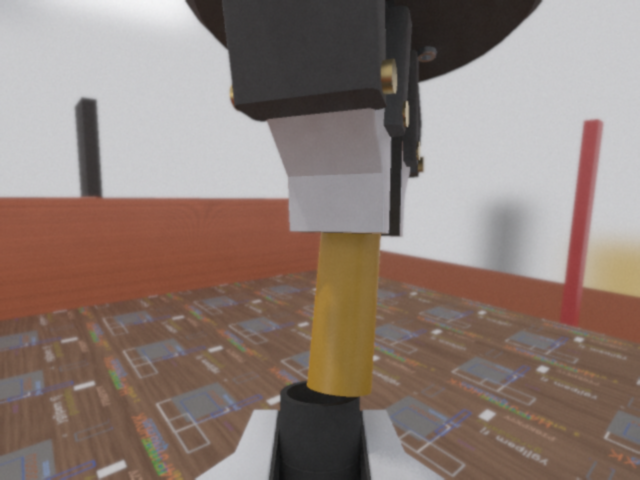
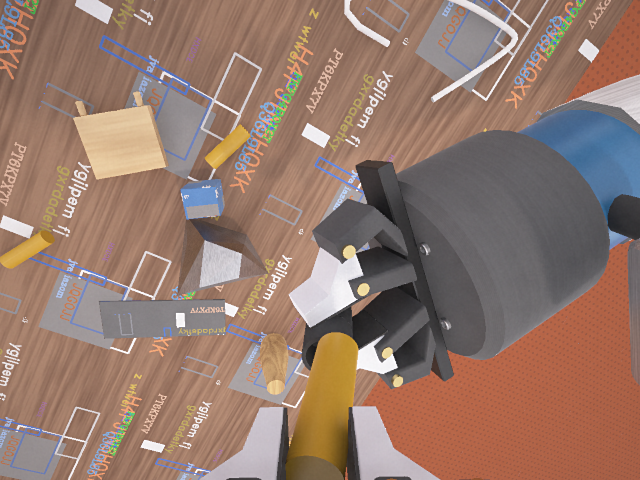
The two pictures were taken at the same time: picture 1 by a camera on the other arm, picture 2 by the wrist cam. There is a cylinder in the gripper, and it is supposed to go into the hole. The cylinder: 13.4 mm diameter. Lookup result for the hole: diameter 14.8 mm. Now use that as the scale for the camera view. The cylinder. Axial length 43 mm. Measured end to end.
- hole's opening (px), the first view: (320, 391)
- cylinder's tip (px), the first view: (339, 387)
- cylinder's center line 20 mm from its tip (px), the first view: (346, 290)
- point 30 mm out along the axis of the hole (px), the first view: (320, 255)
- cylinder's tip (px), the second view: (337, 349)
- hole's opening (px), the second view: (327, 357)
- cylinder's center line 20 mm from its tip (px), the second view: (328, 397)
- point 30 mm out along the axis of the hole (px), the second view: (323, 439)
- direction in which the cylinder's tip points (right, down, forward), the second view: [0.17, -0.36, 0.92]
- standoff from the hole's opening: 2 mm
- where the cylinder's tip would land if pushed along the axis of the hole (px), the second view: (337, 344)
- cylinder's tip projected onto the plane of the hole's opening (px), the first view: (339, 399)

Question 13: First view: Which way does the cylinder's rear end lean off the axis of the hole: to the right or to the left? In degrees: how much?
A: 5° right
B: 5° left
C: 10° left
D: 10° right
A

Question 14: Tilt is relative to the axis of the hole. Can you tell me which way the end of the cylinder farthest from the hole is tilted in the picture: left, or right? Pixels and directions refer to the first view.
Right

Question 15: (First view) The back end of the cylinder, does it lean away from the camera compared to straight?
Yes

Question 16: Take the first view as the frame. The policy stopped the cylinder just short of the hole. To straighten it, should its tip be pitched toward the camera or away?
Its tip should be pitched away from the camera.

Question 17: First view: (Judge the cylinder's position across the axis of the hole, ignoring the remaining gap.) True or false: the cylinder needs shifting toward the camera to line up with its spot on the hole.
False

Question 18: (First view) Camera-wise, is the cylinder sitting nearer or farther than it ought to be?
nearer

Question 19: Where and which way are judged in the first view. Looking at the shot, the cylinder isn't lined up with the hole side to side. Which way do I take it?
Left

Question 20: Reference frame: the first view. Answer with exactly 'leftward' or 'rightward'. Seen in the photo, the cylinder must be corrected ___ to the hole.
leftward
